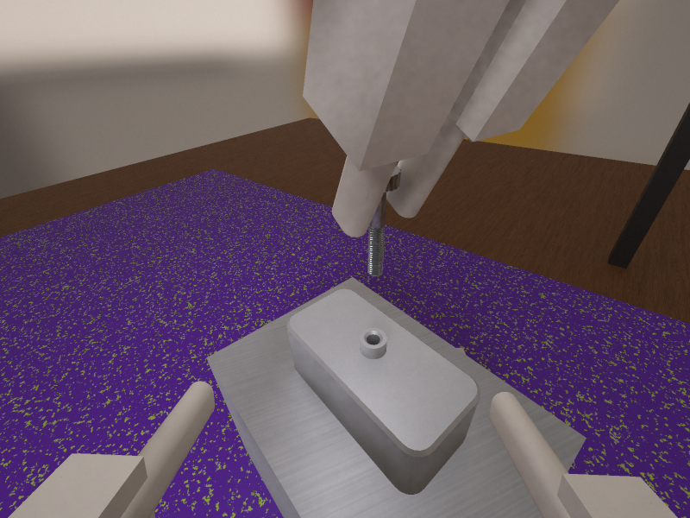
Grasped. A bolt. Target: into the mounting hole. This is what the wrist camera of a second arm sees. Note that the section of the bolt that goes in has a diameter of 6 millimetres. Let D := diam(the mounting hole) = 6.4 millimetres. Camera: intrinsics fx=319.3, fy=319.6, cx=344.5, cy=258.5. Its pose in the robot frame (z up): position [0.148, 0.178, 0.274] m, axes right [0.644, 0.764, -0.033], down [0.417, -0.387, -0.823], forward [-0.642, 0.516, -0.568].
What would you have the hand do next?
It's lined up and straight, so guide it straight in.
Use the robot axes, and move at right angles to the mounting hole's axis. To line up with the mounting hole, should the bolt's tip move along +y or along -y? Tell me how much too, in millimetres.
0 mm
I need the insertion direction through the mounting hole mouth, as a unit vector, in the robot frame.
[0.00, 0.00, -1.00]
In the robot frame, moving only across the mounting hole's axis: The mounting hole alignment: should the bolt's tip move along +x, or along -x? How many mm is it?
0 mm
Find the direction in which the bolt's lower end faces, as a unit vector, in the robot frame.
[-0.01, 0.00, -1.00]
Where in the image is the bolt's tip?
(375, 272)
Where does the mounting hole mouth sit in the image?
(373, 337)
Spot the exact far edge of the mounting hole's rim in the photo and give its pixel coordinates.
(373, 332)
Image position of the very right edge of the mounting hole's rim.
(380, 338)
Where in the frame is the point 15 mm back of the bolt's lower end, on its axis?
(376, 240)
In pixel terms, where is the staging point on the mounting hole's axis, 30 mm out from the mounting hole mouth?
(374, 288)
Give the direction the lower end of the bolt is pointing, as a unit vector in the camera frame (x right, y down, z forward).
[0.03, 0.82, 0.57]
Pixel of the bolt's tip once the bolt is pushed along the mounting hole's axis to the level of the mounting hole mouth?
(373, 337)
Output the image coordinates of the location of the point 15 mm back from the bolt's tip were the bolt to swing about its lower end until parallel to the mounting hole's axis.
(376, 240)
